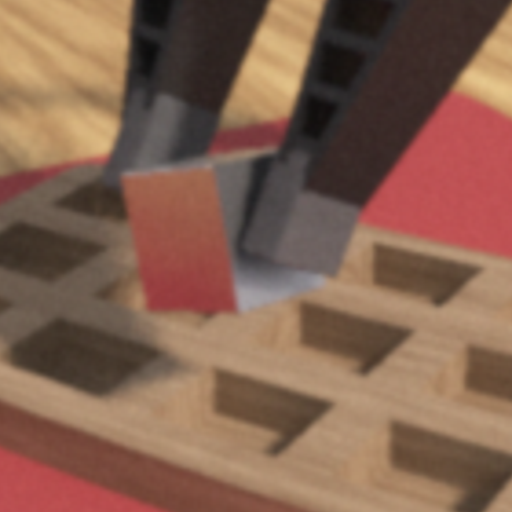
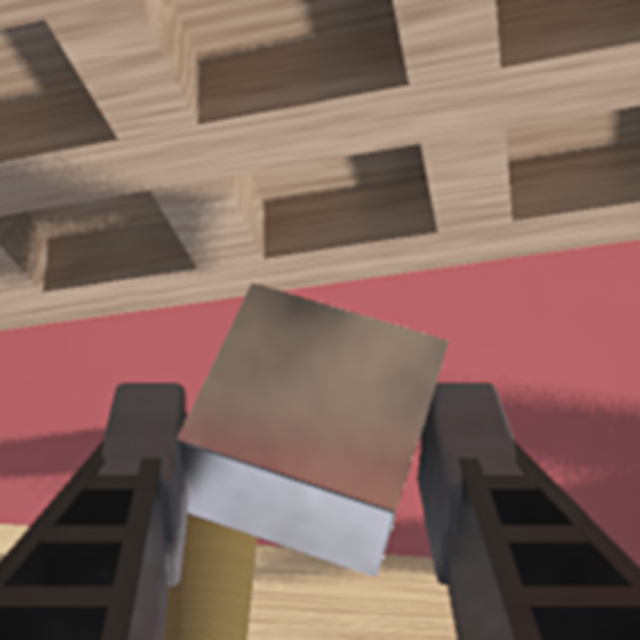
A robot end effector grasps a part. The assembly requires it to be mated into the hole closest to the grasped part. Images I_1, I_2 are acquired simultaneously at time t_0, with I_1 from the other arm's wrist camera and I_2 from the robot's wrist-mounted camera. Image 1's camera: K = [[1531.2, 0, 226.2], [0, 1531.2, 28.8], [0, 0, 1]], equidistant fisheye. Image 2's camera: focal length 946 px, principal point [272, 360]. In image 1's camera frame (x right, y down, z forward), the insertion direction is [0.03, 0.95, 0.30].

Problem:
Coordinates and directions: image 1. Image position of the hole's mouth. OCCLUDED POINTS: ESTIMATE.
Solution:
[243, 409]
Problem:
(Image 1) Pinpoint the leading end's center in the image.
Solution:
[235, 300]
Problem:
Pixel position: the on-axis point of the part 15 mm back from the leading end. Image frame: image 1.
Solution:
[221, 224]
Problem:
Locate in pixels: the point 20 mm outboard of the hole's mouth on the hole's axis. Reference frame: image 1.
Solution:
[240, 323]
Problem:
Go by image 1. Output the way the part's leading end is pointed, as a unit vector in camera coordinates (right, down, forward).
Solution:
[0.18, 0.98, -0.03]
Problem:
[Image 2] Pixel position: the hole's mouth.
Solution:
[335, 206]
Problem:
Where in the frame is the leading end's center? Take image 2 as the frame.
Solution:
[343, 352]
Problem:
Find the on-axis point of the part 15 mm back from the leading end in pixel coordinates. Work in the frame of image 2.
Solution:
[311, 435]
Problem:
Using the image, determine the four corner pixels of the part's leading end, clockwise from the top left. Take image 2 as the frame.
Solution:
[252, 280], [450, 339], [426, 418], [252, 364]
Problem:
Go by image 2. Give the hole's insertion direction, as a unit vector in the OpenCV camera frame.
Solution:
[0.00, -0.88, 0.47]
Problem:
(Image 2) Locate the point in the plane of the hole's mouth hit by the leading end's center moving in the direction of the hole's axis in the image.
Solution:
[337, 212]
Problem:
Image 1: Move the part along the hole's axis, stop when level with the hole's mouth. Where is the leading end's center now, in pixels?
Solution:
[238, 413]
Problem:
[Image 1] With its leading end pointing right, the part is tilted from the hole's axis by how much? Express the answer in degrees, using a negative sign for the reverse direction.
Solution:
8
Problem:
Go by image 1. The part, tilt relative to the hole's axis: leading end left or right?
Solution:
right
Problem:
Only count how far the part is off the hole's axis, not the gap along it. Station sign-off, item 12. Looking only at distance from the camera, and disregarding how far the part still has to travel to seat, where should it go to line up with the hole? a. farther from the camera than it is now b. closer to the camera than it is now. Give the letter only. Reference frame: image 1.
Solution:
a
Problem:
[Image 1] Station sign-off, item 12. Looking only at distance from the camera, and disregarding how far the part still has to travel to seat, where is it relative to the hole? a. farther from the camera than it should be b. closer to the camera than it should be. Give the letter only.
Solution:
b
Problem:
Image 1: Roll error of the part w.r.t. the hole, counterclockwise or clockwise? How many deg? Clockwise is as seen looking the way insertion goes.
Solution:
clockwise, 15 deg
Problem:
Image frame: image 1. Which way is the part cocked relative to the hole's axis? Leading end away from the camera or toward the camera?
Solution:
toward
